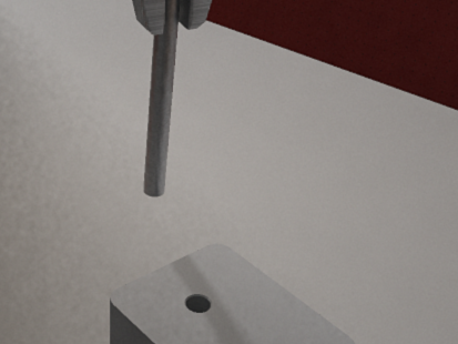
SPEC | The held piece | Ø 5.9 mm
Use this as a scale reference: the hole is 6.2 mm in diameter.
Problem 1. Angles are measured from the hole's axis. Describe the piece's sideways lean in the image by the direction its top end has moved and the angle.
Right, 2°
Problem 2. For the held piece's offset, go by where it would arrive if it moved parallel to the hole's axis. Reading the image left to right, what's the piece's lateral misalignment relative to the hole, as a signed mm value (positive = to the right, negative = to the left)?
-13 mm
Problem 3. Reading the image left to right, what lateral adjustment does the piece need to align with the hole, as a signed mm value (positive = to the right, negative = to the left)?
+13 mm
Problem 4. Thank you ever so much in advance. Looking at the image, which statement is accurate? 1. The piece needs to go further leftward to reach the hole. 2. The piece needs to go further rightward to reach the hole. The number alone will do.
2
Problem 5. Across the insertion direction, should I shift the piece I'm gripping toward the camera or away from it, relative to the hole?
I should shift it toward the camera.
